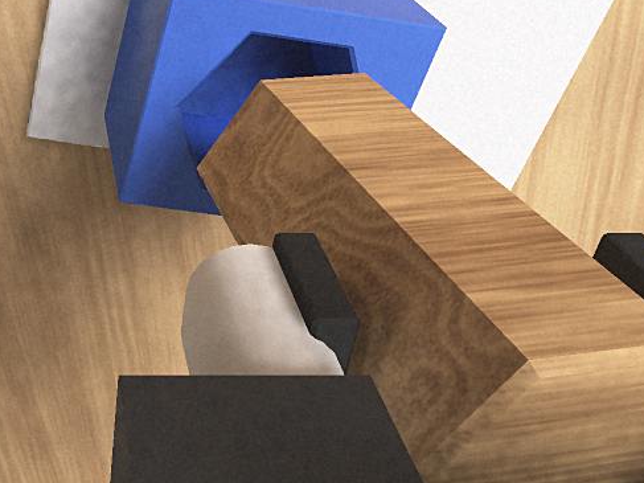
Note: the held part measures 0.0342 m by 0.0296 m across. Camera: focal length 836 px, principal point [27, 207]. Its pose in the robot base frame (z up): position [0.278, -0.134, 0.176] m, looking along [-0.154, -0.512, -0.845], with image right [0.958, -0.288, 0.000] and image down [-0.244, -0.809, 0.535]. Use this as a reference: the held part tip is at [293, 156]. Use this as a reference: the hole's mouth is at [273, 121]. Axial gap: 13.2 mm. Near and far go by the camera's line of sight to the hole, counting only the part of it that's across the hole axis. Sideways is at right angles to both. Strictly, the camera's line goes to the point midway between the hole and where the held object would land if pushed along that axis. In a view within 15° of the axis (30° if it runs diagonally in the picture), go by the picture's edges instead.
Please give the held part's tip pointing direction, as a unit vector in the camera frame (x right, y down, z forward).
[-0.16, -0.54, 0.83]
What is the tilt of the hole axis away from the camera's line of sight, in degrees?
31 degrees
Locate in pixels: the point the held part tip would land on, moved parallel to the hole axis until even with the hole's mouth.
[273, 120]
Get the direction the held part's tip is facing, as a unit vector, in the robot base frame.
[-0.15, 0.06, -0.99]
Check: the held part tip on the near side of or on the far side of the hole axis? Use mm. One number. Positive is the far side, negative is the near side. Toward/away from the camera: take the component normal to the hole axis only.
-0.2
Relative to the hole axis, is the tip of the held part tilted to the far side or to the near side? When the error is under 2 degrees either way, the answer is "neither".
near side
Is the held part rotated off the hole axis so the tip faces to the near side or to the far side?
near side
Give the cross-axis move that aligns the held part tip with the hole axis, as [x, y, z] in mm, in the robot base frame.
[0.0, -0.2, 0.0]
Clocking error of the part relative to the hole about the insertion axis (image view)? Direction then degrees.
CCW 9 deg
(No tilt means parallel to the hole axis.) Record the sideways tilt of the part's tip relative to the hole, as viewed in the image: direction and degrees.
Left, 7°
